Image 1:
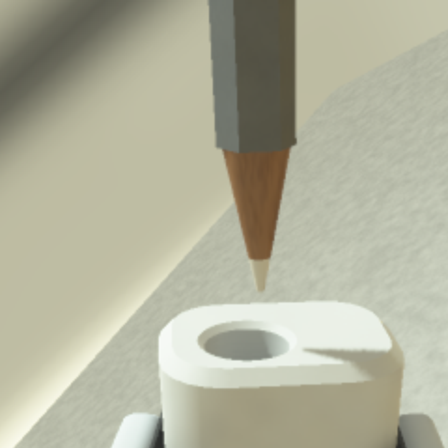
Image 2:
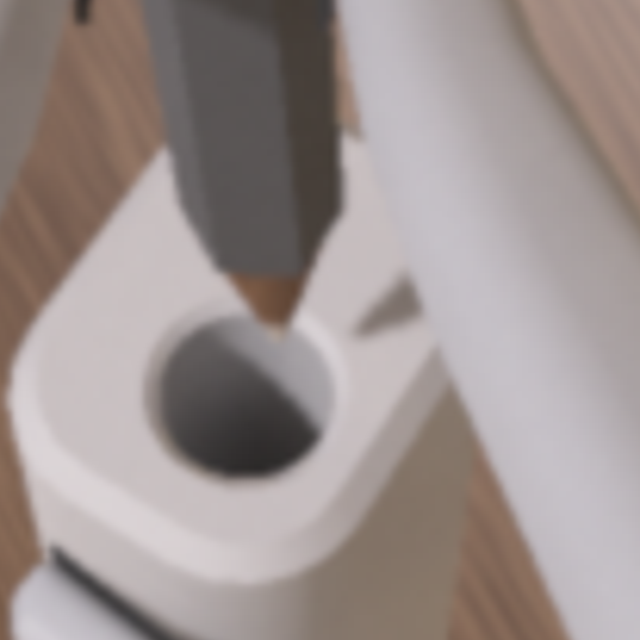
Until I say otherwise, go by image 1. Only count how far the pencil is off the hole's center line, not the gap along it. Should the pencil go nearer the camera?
No

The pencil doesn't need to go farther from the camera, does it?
Yes, it does.

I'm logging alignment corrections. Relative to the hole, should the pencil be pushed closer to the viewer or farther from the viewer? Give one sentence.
It should be pushed farther from the viewer.

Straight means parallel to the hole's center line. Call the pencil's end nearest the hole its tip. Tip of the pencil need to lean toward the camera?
No

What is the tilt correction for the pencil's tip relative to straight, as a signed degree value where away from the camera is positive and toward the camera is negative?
+2°

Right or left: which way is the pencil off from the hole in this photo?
It's off to the right.

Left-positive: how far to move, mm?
2 mm

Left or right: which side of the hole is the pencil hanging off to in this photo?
right

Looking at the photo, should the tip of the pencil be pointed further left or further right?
It should be pointed further left.
